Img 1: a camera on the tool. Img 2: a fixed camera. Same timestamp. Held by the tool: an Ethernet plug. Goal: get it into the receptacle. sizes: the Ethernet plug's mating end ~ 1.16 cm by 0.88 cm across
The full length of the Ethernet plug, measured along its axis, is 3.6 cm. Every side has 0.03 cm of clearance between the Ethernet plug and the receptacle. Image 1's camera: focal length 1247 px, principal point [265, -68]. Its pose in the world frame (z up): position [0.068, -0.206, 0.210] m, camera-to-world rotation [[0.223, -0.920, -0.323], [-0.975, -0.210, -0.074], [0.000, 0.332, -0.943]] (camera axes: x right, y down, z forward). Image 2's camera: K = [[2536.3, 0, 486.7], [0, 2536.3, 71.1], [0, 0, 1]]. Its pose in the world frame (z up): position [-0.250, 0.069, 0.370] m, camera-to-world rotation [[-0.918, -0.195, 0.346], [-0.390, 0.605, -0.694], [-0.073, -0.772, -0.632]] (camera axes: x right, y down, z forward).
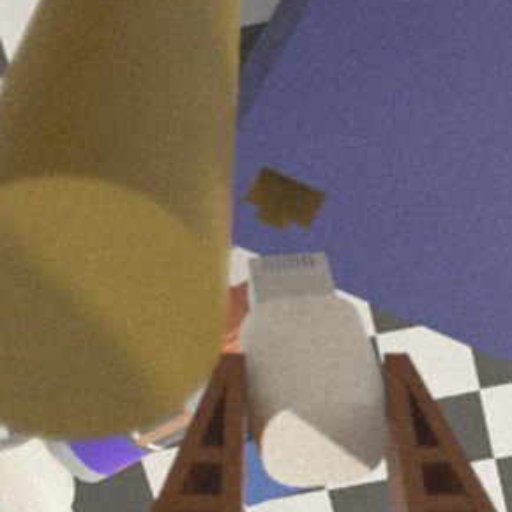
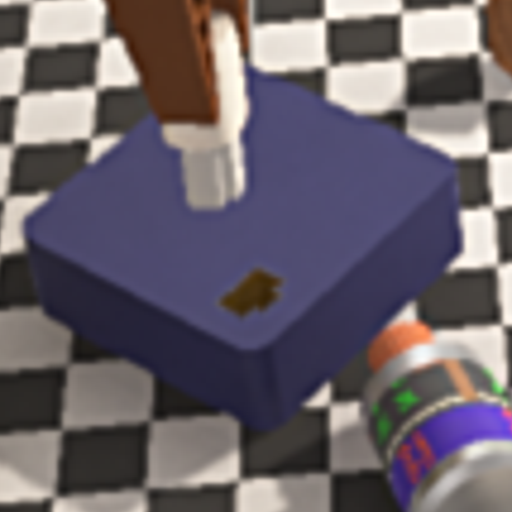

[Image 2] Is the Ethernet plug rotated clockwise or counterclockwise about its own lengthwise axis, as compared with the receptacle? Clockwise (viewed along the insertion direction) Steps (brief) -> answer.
Across its tip, its midline runs from [191, 189] to [235, 192]
Matched to the receptacle, that would run from [196, 183] to [230, 198]
So it's rolled about 27° counterclockwise
Final answer: counterclockwise

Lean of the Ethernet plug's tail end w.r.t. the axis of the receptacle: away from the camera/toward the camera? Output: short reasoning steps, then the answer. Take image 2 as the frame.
If it were straight, the Ethernet plug would be seen about 49° from end-on
It's seen about 55° from end-on
Its tail end leans 55 - 49 = 6° away from the camera, so its tip points toward the camera
Final answer: away

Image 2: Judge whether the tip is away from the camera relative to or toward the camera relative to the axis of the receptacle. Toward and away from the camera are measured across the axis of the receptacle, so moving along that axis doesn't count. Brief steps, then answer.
Image 2: tip at [213, 191], receptacle at [250, 292]
Image 1: tip at [285, 272], receptacle at [285, 197]
Let g be the gap along the axis, d the offset away from image 2's camera, and s the offset to the right in image 2
s ≈ -3.4 mm
In image 2 it looks 20.3 mm out along the axis: 0.73 g + 0.69 d = 20.3
In image 1 it looks -0.3 mm across the axis (right is positive): 0.94 d + 0.34 s = -0.3
Solving: g = 26.9 mm, d = 0.9 mm
Final answer: away
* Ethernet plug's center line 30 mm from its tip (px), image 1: [318, 411]
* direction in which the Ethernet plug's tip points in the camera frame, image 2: [0.04, 0.84, 0.54]
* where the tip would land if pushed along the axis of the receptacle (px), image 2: [233, 292]
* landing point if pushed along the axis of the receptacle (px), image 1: [283, 179]
